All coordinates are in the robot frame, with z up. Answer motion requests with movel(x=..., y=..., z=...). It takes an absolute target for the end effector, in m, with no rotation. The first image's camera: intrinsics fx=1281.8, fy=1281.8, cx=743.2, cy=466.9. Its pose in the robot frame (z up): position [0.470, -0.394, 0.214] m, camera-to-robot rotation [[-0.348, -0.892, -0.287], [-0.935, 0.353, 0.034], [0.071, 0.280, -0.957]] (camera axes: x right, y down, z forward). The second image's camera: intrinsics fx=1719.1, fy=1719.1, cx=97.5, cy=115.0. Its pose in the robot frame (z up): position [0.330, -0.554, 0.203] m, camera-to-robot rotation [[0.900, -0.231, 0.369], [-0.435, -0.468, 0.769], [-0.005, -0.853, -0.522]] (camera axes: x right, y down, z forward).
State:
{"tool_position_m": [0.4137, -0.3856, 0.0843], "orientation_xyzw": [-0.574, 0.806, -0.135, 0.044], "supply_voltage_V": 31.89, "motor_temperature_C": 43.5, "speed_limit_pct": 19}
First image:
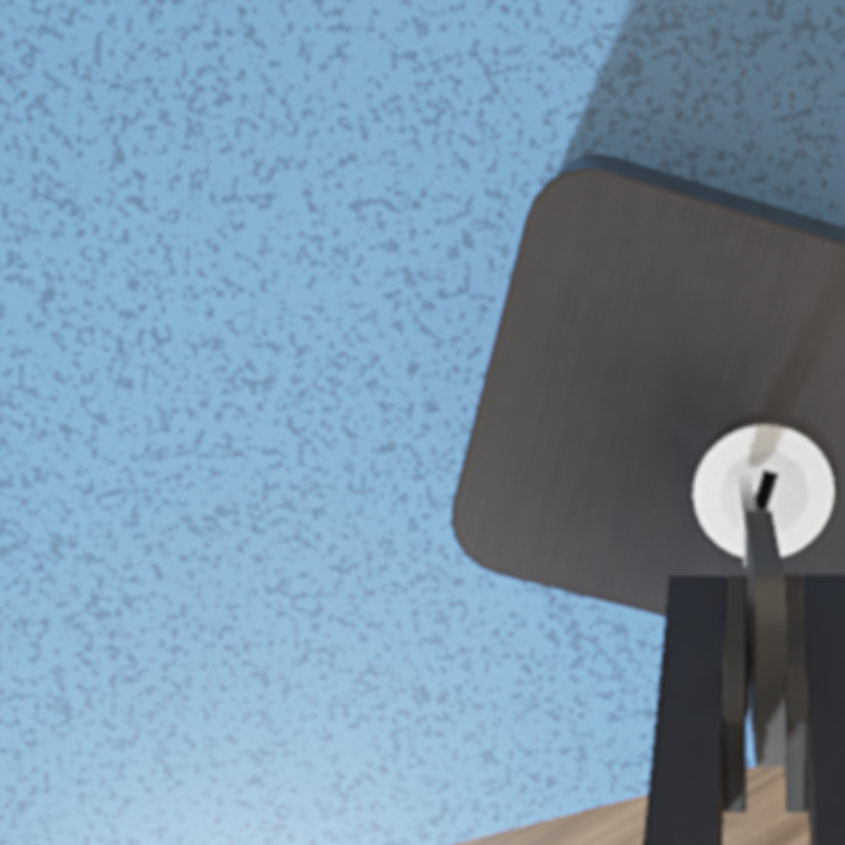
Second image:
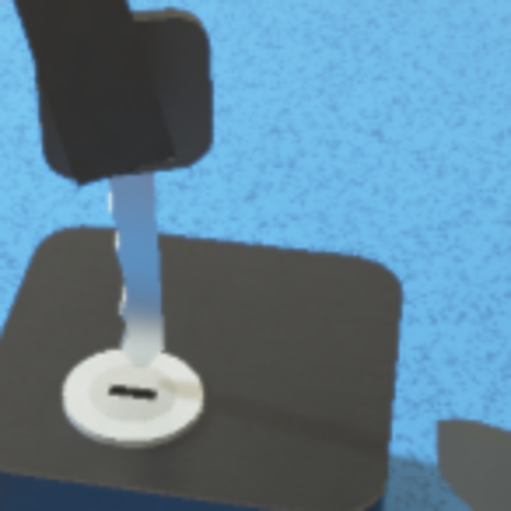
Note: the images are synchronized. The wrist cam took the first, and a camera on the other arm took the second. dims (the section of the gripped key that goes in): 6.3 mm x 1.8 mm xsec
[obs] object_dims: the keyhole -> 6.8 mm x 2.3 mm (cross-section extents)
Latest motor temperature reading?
43.5 C
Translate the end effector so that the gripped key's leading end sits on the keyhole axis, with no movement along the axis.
movel(x=0.4112, y=-0.3880, z=0.0843)
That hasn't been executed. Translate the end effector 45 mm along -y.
movel(x=0.4137, y=-0.4306, z=0.0843)
